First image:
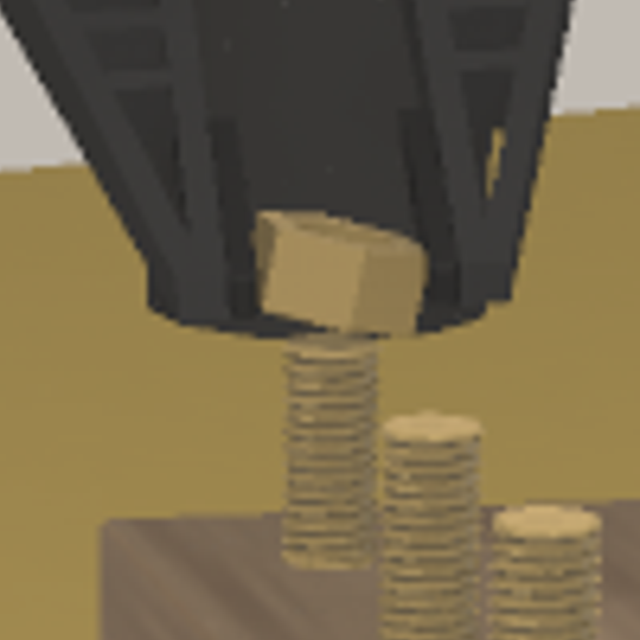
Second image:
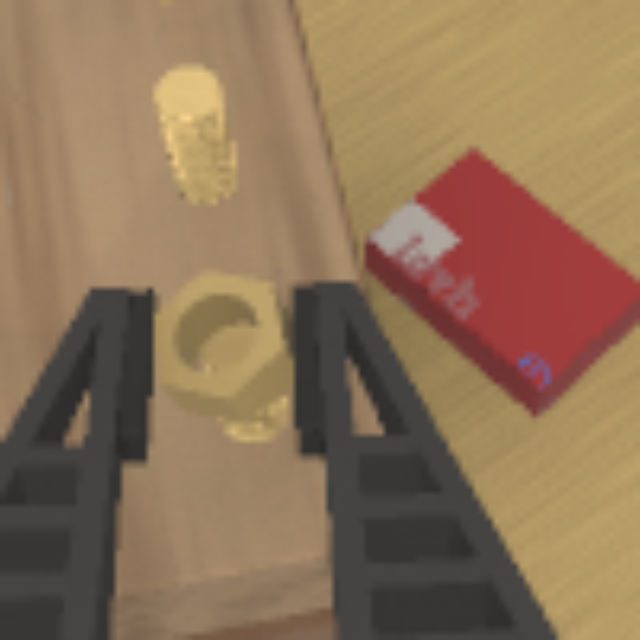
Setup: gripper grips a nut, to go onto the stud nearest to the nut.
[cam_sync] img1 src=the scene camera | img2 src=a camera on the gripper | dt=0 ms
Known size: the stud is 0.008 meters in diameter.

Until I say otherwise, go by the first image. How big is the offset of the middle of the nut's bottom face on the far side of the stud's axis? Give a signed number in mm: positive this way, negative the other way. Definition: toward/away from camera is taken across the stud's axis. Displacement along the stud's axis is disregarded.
4

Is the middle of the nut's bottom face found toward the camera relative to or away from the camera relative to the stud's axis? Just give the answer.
away

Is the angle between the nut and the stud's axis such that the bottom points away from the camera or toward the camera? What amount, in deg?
toward, 1°

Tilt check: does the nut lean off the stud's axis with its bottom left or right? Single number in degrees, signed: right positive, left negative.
-11

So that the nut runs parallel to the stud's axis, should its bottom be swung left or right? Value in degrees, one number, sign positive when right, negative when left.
11
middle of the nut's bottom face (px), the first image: (326, 314)
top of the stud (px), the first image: (332, 342)
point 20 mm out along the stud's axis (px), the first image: (335, 93)
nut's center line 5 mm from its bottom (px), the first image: (339, 254)
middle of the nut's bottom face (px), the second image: (236, 362)
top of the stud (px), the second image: (235, 338)
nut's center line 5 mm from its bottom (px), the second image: (221, 341)
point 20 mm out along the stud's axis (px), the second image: (212, 238)
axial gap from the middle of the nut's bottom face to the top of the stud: 2 mm
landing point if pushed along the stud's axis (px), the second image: (238, 369)
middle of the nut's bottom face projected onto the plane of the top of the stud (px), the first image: (326, 333)
